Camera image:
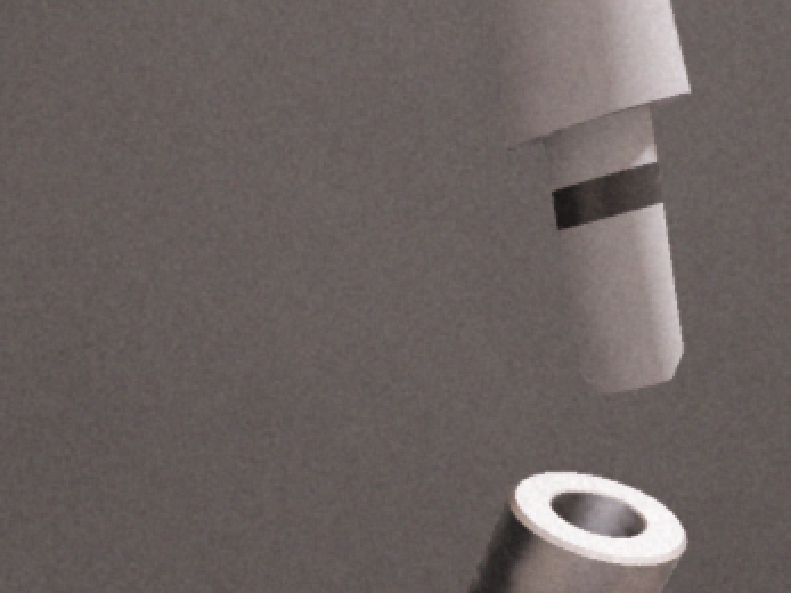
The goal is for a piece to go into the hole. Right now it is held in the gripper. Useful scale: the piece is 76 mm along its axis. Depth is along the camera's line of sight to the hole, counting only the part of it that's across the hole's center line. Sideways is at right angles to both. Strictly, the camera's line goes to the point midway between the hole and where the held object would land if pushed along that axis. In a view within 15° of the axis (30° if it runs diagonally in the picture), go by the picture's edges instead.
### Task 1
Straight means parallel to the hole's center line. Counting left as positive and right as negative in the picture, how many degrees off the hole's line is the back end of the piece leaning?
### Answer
30°
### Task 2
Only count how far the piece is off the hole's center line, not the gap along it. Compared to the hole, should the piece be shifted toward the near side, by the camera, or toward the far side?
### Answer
Toward the far side, 3 mm.
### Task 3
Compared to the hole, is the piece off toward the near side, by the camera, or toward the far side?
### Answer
Toward the near side, 3 mm.
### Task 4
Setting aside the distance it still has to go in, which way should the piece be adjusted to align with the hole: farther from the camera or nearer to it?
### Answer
Farther
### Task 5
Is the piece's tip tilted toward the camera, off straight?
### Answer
Yes.
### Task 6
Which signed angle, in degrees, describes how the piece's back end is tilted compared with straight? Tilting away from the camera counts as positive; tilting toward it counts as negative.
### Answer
+13°
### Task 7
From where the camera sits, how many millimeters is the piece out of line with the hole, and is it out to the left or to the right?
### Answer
1 mm, to the left
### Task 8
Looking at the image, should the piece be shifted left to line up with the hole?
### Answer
No
